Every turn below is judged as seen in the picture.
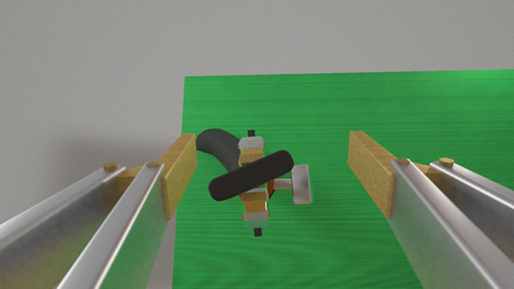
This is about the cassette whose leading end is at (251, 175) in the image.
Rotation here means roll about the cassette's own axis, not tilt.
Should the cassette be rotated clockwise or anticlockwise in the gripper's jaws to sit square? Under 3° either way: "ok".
clockwise
